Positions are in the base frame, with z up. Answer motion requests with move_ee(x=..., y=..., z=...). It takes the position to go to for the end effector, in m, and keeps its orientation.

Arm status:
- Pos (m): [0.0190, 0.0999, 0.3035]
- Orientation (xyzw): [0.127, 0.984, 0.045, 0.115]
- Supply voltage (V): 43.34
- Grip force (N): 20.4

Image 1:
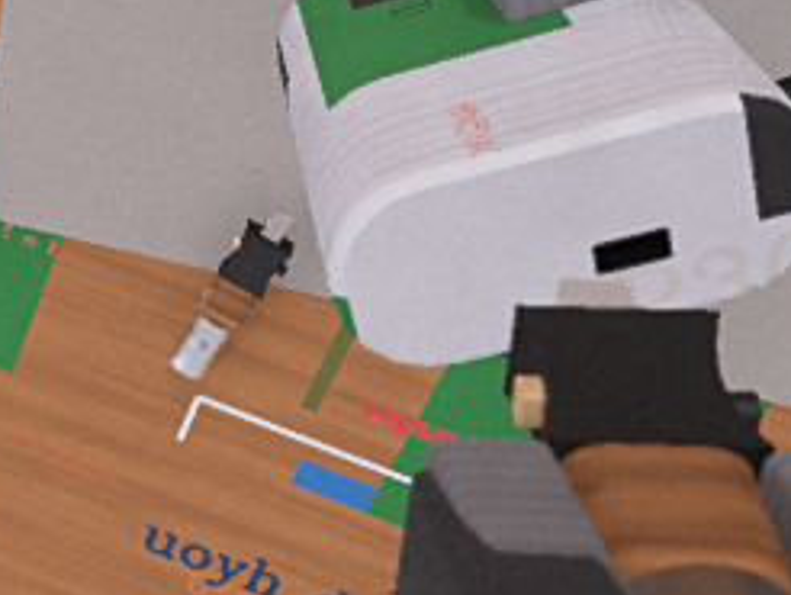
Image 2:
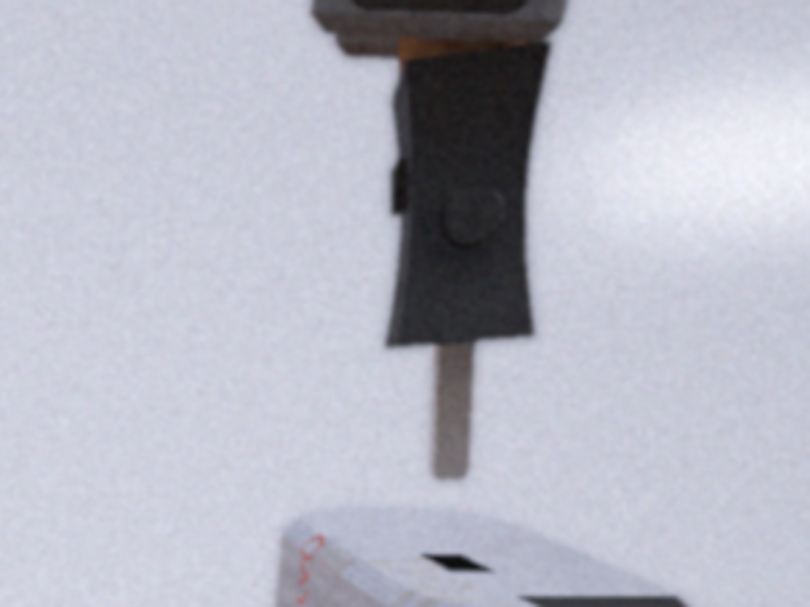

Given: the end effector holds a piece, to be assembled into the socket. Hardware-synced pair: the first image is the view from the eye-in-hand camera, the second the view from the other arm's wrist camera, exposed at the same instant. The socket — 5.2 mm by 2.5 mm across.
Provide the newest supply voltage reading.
43.34 V
